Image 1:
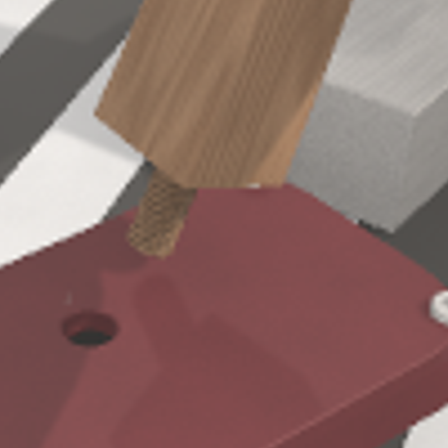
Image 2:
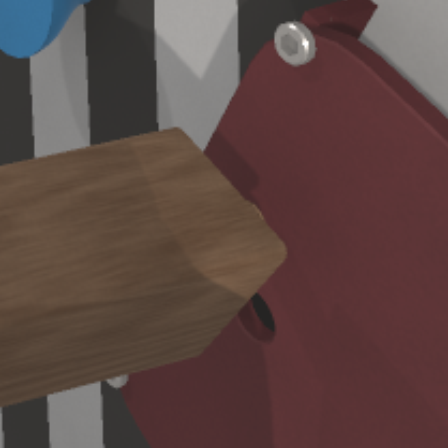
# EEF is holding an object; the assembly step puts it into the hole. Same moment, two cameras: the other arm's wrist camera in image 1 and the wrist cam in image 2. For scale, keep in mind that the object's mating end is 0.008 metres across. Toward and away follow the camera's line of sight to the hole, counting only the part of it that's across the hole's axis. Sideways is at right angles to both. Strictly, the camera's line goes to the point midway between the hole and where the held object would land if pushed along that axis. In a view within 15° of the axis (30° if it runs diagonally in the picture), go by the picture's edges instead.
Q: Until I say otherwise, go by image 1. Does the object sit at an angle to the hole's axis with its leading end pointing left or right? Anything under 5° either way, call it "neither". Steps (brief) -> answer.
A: Leading end at (149, 245)
30 mm back along its center line: (217, 79)
If it were straight, that would be at (157, 83)
The difference has a component of 61.7 px right
At about 6.61 px/mm, that's 61.7 / 6.61 = 9.3 mm
Its back end leans asin(9.3 / 30) = 18° that way, so its leading end points left
=> Left

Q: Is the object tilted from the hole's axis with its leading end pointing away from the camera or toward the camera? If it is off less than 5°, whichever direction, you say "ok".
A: Toward

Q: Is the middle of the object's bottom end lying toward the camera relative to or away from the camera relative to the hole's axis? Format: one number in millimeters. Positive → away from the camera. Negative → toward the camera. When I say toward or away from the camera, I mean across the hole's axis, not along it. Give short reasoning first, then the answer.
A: Image 1: leading end at (149, 245), hole at (89, 327)
Image 2: leading end at (244, 224), hole at (253, 315)
Let g be the gap along the axis, d the offset away from image 1's camera, and s the offset to the right in image 1
s ≈ 9.0 mm
In image 1 it looks 13.6 mm out along the axis: 0.77 g + 0.64 d - 0.02 s = 13.6
In image 2 it looks -11.9 mm across the axis (down is positive): -0.93 d + 0.38 s = -11.9
Solving: g = 4.2 mm, d = 16.5 mm
=> 16.5
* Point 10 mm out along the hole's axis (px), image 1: (90, 276)
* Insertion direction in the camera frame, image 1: [-0.01, 0.75, 0.66]
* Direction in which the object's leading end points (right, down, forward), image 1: [-0.33, 0.81, 0.48]
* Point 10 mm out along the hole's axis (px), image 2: (209, 336)
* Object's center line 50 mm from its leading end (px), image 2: (48, 271)
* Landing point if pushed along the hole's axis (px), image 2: (262, 216)
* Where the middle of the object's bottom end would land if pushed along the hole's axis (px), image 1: (148, 265)
